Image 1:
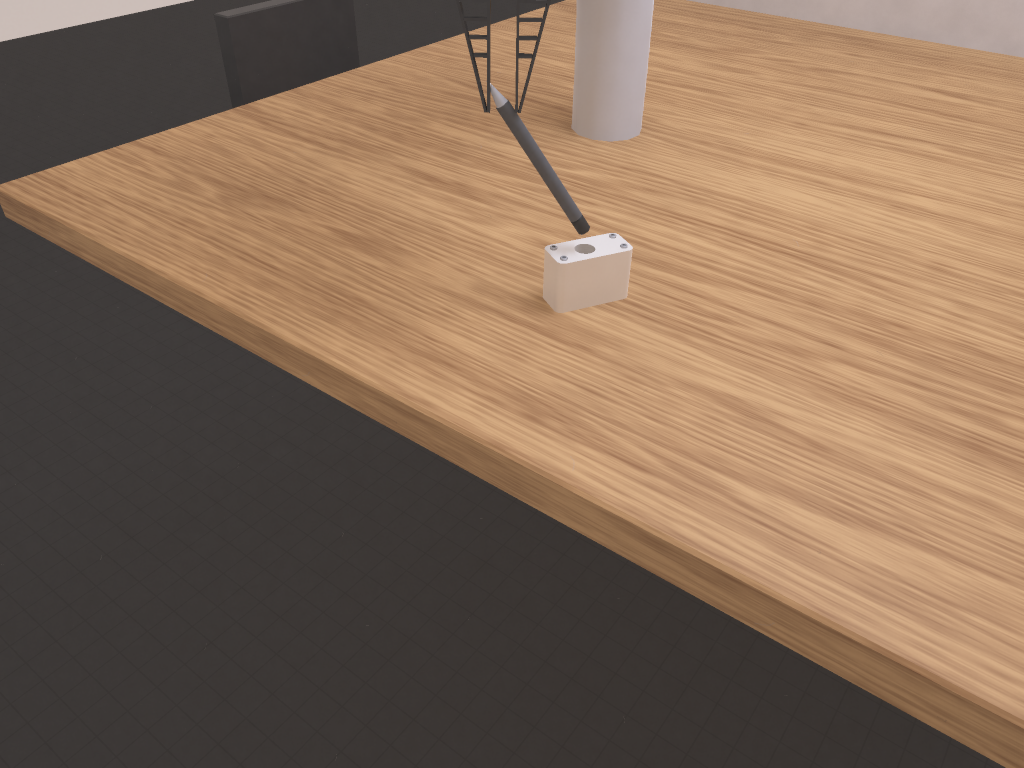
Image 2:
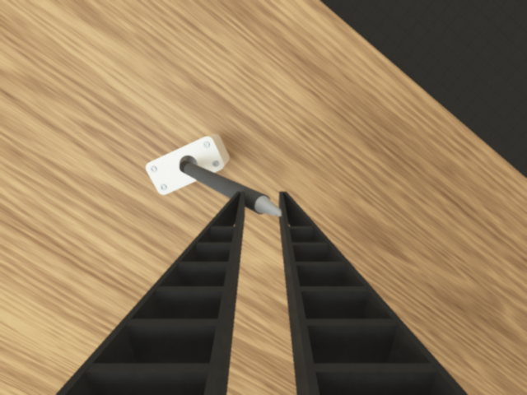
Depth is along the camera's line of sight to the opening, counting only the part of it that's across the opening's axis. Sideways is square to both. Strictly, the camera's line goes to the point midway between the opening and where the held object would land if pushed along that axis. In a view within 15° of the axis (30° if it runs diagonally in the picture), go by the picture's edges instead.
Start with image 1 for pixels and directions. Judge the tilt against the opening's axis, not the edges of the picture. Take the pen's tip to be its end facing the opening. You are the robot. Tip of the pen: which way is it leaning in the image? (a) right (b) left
a

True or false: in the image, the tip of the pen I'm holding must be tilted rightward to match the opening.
False

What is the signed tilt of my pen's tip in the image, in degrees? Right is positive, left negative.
34.0°
